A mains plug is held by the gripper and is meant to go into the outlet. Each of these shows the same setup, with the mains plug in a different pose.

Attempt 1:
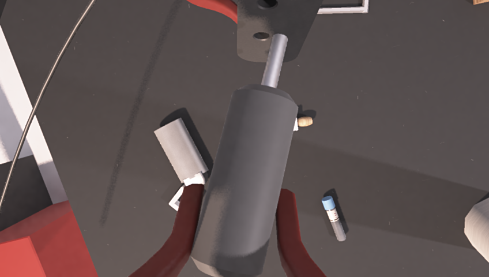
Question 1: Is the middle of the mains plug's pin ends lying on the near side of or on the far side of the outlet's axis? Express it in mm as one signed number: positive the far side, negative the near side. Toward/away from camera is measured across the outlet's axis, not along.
+4.6

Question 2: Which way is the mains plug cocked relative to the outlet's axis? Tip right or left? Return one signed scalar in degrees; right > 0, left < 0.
+11
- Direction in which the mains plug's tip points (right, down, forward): [0.24, -0.96, 0.18]

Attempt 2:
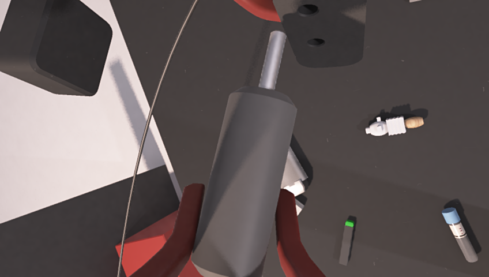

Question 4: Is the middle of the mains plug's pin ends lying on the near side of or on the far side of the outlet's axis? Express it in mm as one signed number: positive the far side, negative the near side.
+1.8

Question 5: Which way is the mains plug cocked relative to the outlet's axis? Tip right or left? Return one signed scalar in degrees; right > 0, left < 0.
+10
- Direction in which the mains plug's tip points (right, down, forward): [0.22, -0.97, 0.11]

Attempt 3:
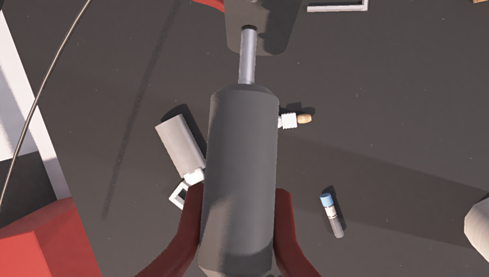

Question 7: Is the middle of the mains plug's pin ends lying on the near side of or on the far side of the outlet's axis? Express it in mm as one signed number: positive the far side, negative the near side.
0.0

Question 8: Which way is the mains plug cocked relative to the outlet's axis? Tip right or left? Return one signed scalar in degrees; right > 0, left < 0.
0
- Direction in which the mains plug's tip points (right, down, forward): [0.06, -0.99, 0.16]

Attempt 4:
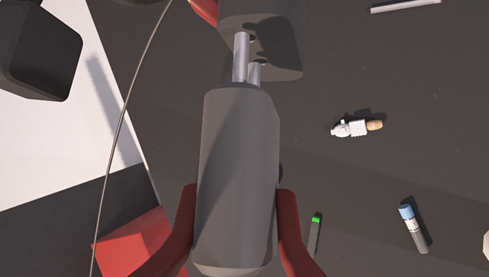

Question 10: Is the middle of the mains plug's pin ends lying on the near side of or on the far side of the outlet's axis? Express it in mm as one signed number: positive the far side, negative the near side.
-8.3

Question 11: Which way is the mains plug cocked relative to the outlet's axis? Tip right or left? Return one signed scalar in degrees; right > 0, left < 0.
-1
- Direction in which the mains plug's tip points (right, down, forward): [0.05, -0.97, 0.22]

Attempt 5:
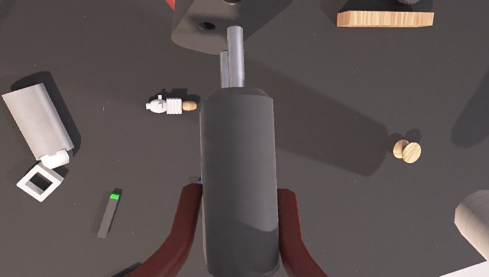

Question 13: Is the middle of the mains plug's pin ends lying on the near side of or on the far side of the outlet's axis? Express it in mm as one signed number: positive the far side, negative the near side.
+1.3

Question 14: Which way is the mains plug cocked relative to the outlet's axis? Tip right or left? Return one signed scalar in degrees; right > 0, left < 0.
-7
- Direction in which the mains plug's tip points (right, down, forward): [-0.04, -1.00, 0.07]

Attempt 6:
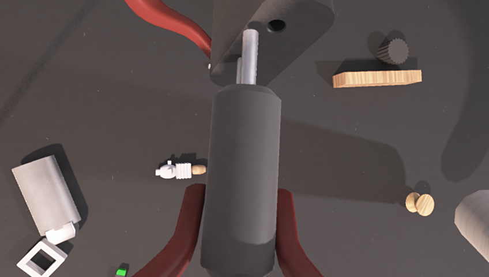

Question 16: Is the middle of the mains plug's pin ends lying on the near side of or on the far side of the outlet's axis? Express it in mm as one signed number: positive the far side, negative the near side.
-2.4

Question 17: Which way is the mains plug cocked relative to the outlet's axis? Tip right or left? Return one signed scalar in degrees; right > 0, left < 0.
+3
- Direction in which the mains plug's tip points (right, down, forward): [0.06, -0.99, 0.16]

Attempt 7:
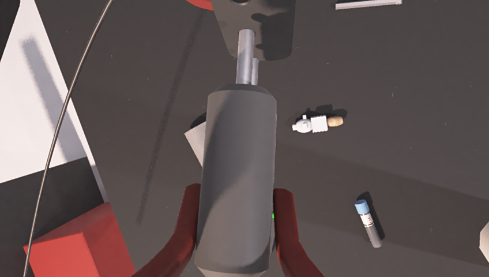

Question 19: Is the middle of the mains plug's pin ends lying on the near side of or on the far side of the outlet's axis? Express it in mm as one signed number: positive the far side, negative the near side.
+6.7

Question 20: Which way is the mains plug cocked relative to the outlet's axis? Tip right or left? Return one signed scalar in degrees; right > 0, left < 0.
0
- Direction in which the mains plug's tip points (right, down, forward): [0.06, -0.99, 0.16]

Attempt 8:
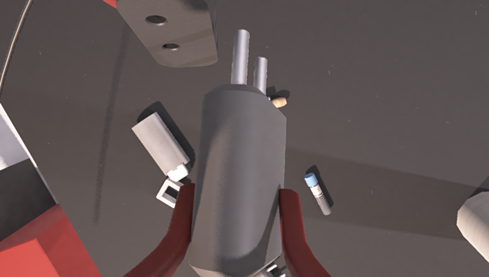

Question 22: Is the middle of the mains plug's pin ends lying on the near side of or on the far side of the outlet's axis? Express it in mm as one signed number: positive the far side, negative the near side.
+0.6

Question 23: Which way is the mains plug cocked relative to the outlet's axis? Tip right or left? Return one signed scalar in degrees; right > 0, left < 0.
+7
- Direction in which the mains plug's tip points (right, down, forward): [0.06, -0.99, 0.16]
